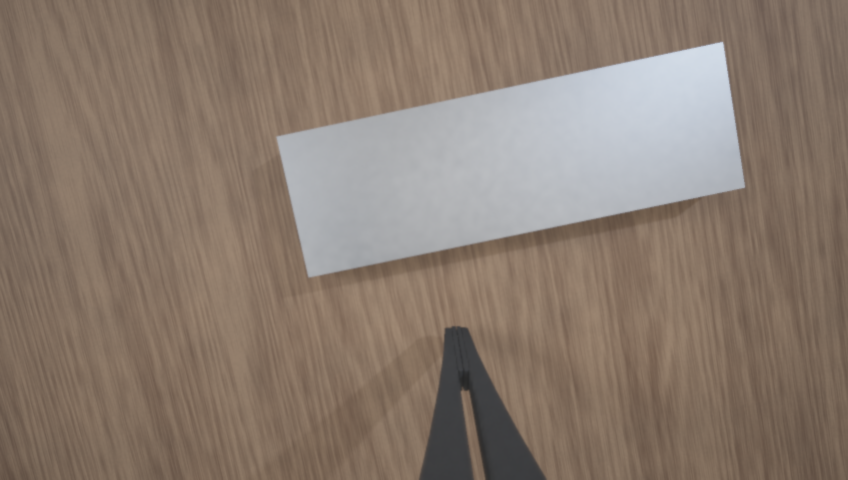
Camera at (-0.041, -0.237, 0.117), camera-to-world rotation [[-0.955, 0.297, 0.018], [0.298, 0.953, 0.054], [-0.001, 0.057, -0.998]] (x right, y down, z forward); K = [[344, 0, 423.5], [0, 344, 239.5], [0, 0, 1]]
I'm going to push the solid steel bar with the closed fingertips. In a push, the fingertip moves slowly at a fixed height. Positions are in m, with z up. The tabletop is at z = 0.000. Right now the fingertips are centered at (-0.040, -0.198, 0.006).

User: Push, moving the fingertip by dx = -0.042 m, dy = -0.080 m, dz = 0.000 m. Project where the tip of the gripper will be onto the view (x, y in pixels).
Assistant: (509, 54)

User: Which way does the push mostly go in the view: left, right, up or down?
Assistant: up

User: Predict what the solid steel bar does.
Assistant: It slides, and turns clockwise by about 35° (seen from above).
